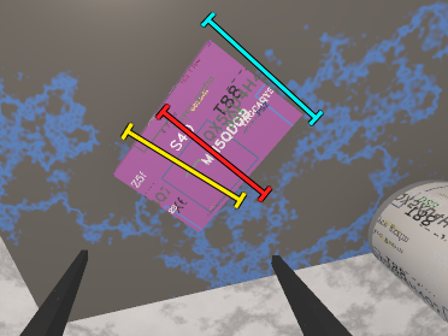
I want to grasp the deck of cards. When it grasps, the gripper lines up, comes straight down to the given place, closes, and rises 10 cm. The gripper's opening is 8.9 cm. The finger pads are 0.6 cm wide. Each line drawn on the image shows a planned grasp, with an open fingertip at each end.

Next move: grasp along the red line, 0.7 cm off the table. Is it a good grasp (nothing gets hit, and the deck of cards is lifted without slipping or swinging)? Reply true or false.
false
